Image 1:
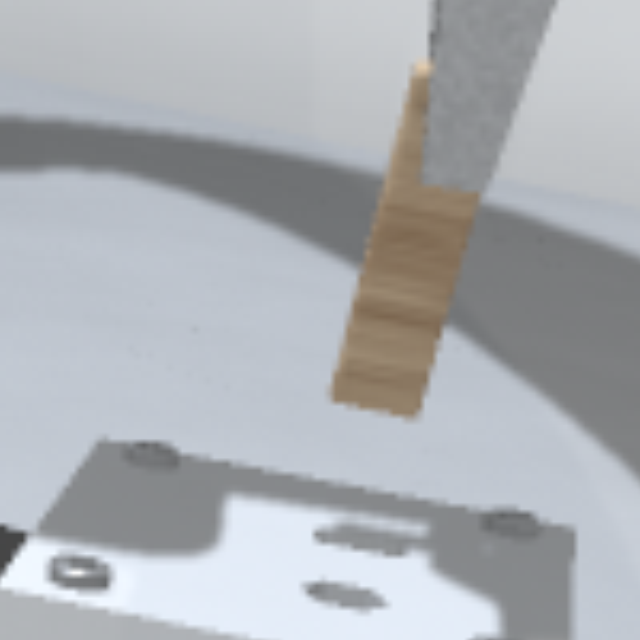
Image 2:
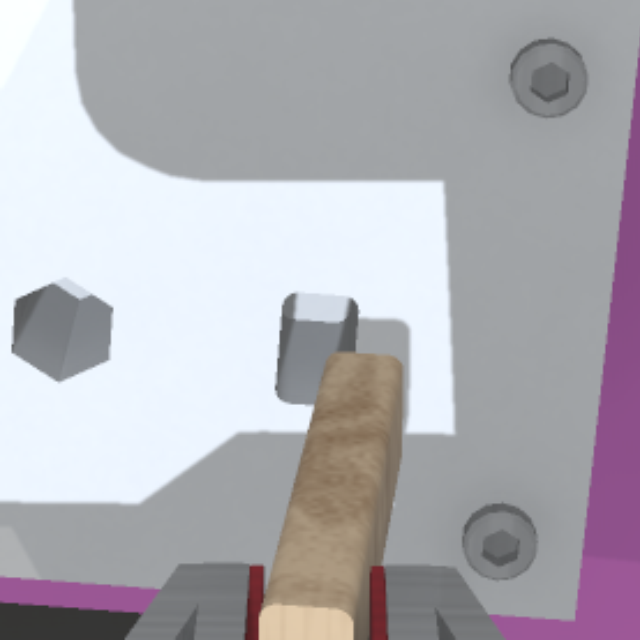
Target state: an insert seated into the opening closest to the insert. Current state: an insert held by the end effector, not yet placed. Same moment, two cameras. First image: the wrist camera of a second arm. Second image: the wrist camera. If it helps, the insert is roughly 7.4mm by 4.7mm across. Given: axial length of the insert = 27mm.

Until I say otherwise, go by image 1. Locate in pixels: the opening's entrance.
(360,542)
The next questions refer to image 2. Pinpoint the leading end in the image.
(363,410)
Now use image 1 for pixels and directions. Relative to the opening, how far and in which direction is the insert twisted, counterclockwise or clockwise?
It's twisted 4° counterclockwise.
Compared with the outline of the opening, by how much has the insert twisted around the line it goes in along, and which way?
Anticlockwise, 4°.
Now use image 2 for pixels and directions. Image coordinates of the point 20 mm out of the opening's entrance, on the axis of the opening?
(314,497)
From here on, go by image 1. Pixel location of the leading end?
(374,401)
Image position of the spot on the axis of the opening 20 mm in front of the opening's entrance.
(411,305)
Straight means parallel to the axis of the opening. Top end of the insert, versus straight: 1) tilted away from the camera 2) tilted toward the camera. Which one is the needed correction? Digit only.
1
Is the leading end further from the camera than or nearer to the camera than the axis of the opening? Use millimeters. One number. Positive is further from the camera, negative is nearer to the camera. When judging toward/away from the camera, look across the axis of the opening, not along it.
2.8
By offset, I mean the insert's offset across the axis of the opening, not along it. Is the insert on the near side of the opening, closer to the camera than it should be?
No
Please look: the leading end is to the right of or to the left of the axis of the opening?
left
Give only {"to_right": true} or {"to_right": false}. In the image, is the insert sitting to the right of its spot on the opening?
{"to_right": false}
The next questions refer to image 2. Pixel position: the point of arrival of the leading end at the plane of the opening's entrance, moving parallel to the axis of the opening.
(361,333)
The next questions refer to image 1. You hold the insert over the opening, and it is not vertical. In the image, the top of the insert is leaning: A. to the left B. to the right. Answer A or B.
B
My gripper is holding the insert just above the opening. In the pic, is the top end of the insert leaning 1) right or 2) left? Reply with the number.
1
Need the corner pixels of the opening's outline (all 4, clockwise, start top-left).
(317,526), (408,543), (404,559), (311,541)
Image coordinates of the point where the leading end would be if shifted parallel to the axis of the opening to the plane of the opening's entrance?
(346,531)
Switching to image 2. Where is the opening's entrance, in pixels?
(316,350)
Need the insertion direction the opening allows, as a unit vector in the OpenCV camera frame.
[0.00, -0.20, 0.98]
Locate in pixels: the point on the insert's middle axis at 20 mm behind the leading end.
(323,593)
